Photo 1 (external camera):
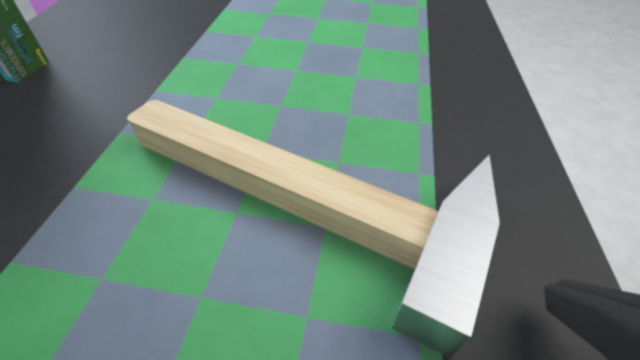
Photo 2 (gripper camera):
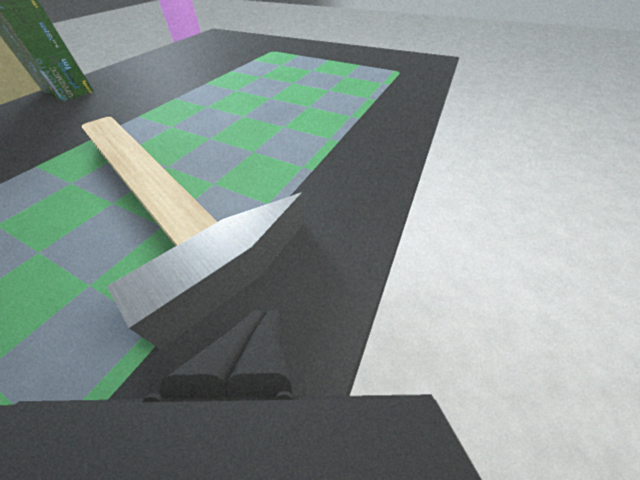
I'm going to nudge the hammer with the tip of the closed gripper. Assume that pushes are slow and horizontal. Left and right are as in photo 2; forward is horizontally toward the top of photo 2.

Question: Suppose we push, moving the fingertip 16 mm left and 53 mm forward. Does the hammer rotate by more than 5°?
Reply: Yes.

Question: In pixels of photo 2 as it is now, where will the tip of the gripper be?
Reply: [251, 241]

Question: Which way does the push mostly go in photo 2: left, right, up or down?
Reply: up

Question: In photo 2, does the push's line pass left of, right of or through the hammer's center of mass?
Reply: Right of it
